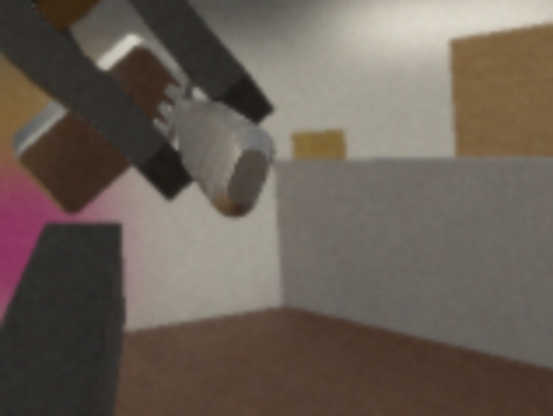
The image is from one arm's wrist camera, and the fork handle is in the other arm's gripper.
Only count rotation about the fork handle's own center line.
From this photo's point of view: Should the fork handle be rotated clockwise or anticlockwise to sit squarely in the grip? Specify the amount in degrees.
29° clockwise
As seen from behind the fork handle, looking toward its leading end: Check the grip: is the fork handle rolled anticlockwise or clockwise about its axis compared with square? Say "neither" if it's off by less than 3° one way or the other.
Clockwise
